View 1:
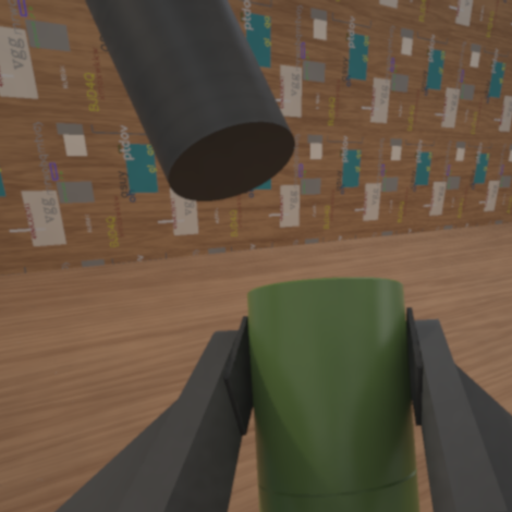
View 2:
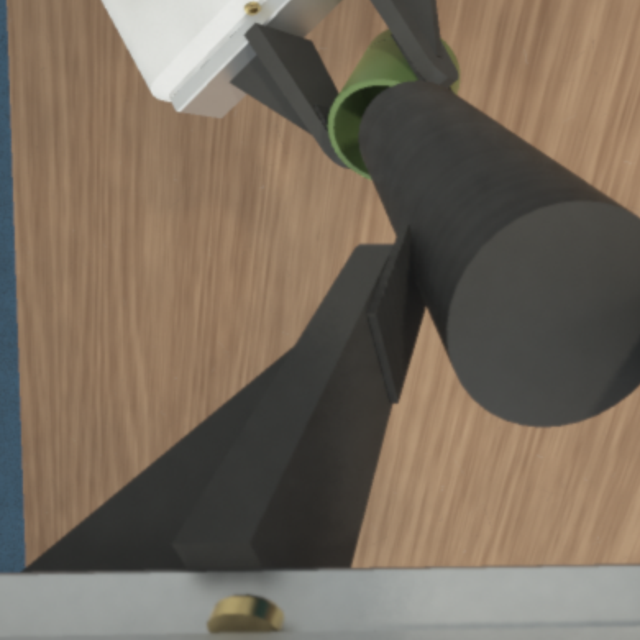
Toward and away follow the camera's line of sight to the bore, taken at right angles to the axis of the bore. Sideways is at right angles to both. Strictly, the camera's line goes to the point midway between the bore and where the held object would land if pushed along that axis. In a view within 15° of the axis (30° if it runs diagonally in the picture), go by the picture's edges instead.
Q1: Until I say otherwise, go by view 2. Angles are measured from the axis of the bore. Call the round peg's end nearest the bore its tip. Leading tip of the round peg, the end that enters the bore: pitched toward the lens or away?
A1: Away
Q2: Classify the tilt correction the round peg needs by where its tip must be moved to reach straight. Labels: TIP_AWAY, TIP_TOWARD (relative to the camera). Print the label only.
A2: TIP_TOWARD
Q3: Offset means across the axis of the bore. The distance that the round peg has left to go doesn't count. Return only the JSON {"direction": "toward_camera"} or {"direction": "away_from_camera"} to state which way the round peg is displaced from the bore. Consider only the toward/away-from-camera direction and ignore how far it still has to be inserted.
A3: {"direction": "toward_camera"}
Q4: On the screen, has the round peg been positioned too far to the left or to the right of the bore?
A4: It has been positioned too far to the right.
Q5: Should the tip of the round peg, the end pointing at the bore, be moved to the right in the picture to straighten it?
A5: Yes
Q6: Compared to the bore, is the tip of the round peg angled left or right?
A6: Left.
